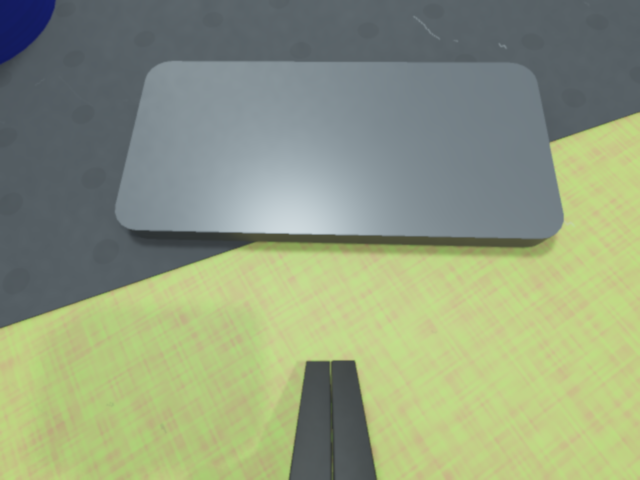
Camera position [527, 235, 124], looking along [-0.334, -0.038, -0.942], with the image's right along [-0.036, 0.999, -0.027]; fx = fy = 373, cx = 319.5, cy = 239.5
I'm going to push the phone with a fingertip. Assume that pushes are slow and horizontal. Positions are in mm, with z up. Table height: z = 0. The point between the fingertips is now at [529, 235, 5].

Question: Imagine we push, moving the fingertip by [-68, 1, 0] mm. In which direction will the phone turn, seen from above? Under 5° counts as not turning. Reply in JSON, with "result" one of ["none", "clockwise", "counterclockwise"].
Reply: {"result": "none"}

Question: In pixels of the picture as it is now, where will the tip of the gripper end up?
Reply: [338, 176]

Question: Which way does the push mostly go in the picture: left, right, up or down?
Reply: up

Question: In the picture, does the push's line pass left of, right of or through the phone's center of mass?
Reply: Through it

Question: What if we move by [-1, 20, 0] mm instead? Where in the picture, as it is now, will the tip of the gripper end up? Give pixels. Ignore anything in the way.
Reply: [399, 377]

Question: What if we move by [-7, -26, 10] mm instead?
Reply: [237, 349]

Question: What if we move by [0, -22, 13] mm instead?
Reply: [250, 377]
